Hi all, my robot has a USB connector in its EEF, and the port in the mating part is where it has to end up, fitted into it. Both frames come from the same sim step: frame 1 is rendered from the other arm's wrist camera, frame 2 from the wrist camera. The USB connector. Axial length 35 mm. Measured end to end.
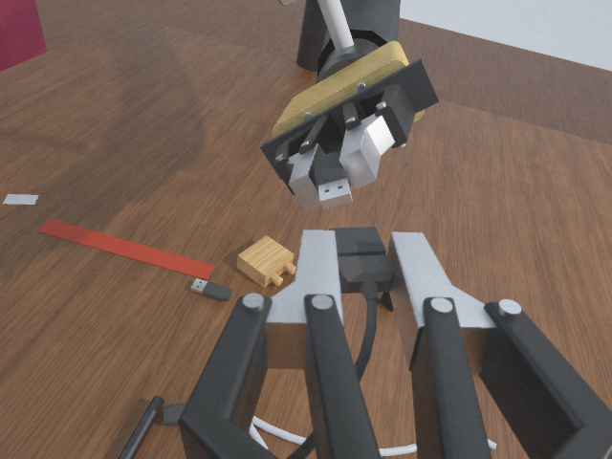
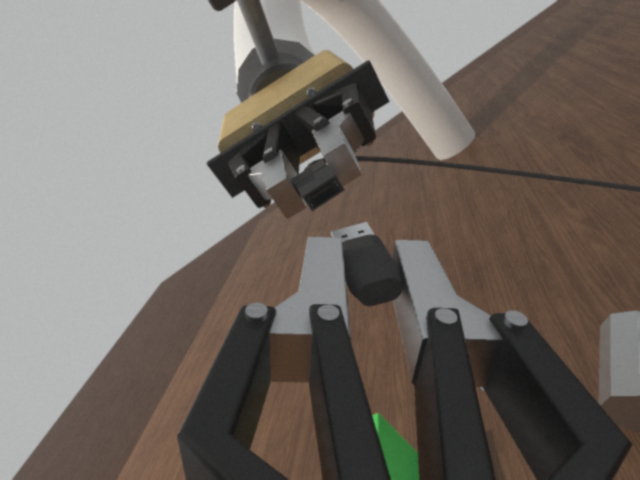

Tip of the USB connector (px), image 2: (350, 232)
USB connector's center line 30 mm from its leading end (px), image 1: (329, 166)
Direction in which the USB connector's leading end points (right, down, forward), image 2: [-0.15, -0.43, 0.89]
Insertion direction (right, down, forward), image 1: [0.10, 0.54, -0.83]
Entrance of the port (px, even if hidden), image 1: (351, 237)
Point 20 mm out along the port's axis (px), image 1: (340, 205)
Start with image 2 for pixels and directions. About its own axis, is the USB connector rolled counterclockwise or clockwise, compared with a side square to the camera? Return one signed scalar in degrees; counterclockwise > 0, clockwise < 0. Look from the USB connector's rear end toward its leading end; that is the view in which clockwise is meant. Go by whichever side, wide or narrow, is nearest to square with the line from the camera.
-13
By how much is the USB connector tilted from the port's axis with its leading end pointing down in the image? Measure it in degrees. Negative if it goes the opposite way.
-1
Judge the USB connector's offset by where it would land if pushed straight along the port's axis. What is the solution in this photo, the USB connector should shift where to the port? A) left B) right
A
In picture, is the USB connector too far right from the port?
Yes
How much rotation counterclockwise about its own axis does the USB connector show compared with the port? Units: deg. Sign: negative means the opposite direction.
-18
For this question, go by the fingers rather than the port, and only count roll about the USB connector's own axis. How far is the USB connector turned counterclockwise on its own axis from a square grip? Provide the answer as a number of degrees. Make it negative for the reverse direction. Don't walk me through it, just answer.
+15
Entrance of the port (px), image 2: (323, 193)
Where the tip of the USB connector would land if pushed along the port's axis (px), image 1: (350, 246)
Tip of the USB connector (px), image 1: (336, 201)
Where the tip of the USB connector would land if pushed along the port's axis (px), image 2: (328, 200)
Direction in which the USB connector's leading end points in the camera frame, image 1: [0.03, 0.56, -0.82]
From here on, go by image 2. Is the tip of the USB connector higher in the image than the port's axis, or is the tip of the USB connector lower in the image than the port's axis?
Lower
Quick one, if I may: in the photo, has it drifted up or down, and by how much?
Down, 3 mm
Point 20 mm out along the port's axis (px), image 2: (337, 213)
